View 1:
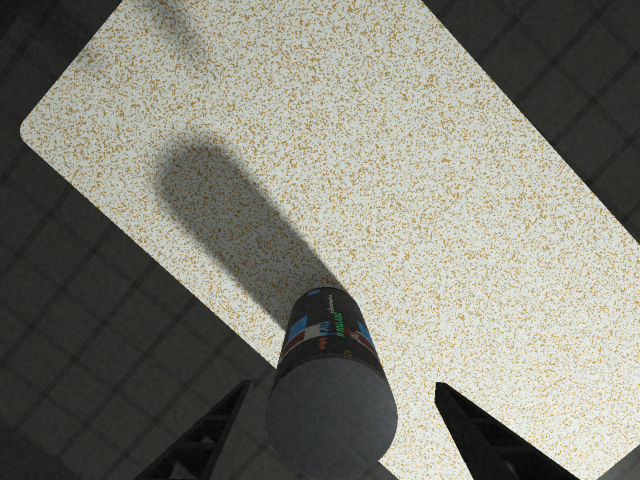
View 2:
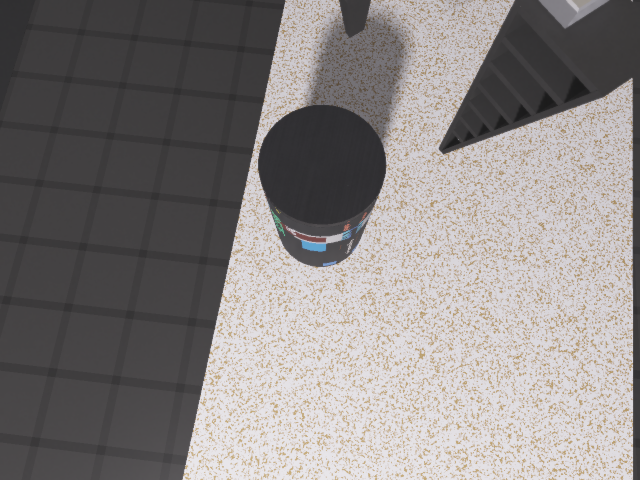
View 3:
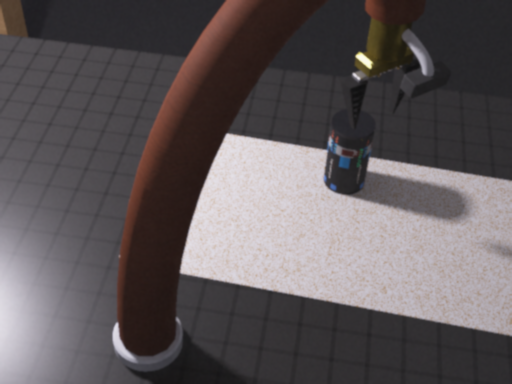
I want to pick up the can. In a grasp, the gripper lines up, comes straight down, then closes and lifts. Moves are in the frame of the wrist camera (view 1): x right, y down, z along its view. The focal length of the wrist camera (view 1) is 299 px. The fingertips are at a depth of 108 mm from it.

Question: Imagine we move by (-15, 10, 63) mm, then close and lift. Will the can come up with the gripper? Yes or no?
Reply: No

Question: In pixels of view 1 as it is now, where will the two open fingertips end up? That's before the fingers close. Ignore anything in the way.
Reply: (251, 352) and (366, 354)

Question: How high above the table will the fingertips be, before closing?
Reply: 97 mm

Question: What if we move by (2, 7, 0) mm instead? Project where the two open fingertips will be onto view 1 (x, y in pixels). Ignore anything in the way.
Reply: (258, 408) and (440, 411)

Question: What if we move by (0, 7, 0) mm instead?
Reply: (252, 408) and (435, 410)

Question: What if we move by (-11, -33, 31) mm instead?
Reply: (244, 284) and (386, 286)

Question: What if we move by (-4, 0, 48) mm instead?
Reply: (265, 343) and (391, 345)

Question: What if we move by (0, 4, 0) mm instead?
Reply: (252, 399) and (435, 402)

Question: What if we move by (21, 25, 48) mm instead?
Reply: (314, 391) and (440, 393)

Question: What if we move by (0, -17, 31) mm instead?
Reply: (267, 320) and (409, 321)

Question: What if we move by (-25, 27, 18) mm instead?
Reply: (202, 433) and (358, 435)
